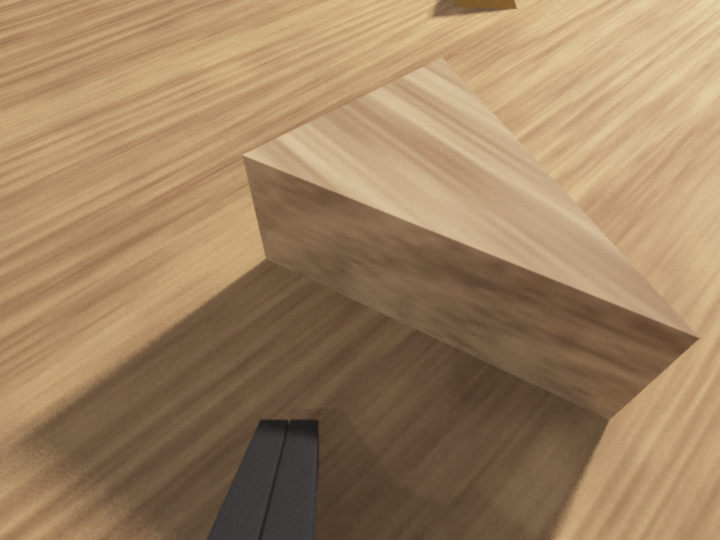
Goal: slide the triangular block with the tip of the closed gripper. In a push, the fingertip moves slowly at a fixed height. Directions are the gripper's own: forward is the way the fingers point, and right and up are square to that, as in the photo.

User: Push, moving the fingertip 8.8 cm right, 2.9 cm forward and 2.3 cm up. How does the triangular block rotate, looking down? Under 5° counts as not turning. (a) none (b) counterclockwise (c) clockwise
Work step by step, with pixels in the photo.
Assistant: The push goes from (289, 440) to (637, 298).
In the photo, it goes mostly right.
The center of mass is at (429, 217). Projected to the push's height, it's at (424, 244).
The push's line passes below the center of mass.
Pushing right, below the center of mass, turns it counterclockwise.
Answer: b

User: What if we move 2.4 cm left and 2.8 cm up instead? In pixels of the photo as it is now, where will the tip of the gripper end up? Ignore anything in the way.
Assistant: (165, 318)
